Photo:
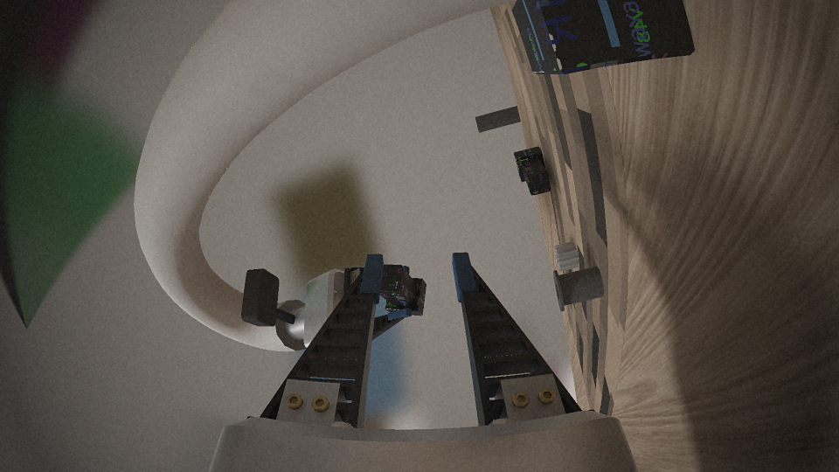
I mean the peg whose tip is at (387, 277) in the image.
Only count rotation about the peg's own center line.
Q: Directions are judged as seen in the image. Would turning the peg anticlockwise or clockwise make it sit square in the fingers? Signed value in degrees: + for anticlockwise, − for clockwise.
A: +11
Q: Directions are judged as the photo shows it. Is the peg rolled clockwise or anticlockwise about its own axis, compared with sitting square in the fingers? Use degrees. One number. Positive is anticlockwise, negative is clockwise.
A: -11
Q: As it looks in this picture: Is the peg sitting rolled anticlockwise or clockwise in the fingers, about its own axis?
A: clockwise
